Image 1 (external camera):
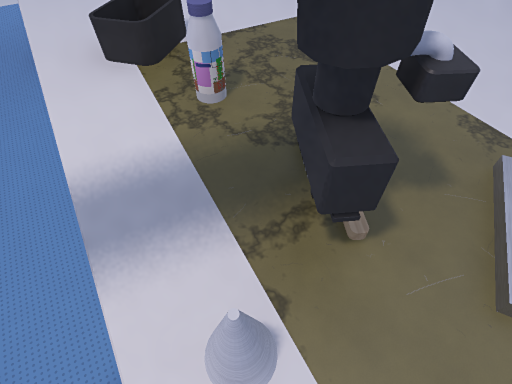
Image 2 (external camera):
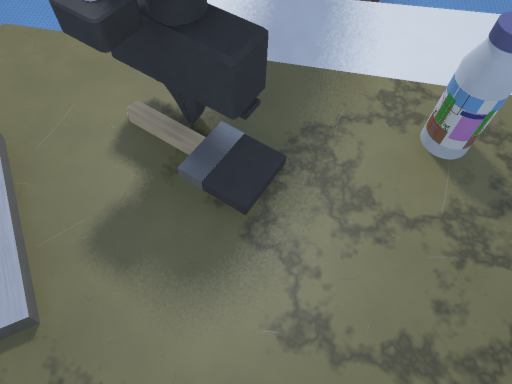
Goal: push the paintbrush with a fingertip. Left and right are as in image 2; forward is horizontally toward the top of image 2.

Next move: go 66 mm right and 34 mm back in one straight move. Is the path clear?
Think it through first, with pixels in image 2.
Path of the gripper's tip: [194, 117] to [262, 146]
Height above the table: 4 mm to 4 mm
After 22 mm, a finger hits the paintbrush at [215, 127].
Answer: No
